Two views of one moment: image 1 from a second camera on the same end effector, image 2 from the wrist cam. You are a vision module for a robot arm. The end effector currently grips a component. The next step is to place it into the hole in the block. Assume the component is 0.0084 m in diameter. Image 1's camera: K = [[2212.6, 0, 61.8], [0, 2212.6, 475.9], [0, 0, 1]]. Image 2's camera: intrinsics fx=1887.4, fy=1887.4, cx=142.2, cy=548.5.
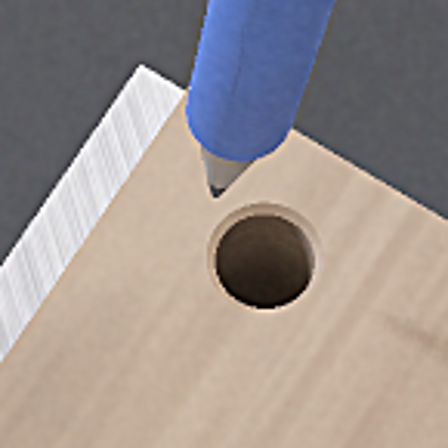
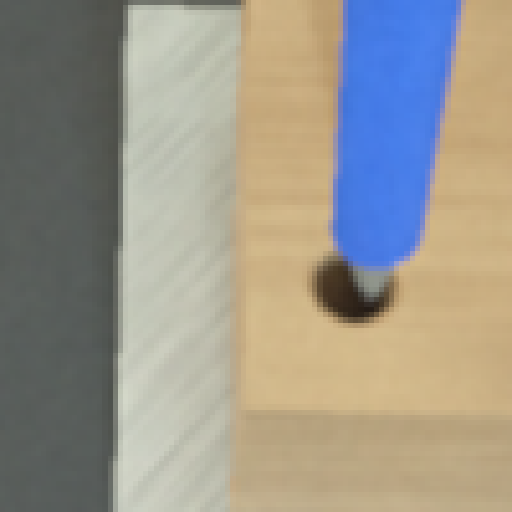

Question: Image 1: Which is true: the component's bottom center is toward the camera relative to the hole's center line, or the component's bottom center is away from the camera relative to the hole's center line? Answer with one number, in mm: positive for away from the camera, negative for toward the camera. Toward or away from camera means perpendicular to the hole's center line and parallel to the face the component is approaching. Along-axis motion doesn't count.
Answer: +1.8
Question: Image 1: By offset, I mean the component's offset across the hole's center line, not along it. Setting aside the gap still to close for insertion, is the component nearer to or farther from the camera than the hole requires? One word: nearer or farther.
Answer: farther
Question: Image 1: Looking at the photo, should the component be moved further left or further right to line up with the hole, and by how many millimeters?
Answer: Further right, 5.2 mm
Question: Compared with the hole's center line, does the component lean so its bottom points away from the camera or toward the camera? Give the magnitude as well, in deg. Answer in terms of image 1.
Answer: Toward, 2°
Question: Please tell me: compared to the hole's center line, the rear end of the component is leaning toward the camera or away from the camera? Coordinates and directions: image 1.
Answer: Away
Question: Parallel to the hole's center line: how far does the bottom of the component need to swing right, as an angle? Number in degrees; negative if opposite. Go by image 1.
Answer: +3
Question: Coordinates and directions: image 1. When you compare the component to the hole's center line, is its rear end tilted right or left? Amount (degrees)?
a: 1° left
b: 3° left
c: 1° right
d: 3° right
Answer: d
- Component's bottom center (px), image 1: (216, 193)
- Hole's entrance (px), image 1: (265, 258)
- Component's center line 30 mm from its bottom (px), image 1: (261, 33)
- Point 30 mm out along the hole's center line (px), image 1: (294, 127)
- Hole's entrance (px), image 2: (357, 279)
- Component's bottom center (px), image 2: (369, 298)
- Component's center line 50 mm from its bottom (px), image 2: (398, 33)
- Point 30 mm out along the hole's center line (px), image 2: (388, 155)
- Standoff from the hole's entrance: 9.0 mm
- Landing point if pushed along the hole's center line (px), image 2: (360, 329)
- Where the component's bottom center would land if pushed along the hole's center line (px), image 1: (210, 229)
